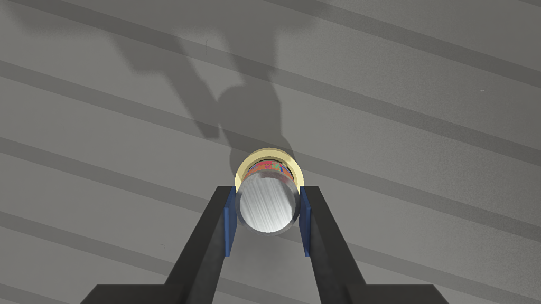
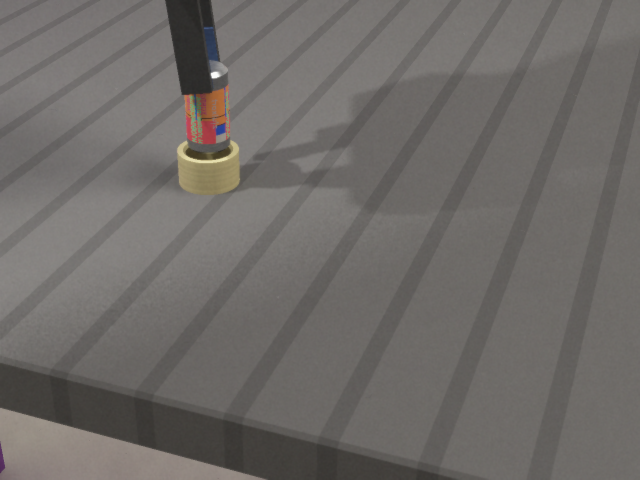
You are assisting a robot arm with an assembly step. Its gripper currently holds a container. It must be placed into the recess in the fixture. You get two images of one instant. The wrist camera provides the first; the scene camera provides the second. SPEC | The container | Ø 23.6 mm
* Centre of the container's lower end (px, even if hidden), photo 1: (268, 183)
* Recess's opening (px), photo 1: (269, 184)
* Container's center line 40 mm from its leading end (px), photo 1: (267, 201)
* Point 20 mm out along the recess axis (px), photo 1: (269, 191)
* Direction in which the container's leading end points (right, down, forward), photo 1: [0.00, -0.07, 1.00]
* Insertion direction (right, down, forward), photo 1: [0.00, -0.07, 1.00]
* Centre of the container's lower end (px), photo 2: (209, 146)
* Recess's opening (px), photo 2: (208, 149)
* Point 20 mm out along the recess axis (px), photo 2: (206, 115)
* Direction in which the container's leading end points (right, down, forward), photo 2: [-0.01, 0.86, 0.51]
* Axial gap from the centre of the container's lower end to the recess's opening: 1.7 mm
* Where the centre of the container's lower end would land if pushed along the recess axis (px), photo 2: (209, 149)
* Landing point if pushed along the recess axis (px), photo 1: (268, 183)
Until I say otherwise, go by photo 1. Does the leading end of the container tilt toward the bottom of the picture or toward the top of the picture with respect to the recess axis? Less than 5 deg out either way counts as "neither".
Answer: neither
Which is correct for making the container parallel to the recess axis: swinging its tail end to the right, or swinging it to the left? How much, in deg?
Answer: 0 deg
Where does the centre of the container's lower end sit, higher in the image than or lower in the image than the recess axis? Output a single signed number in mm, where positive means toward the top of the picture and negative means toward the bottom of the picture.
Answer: 0.6
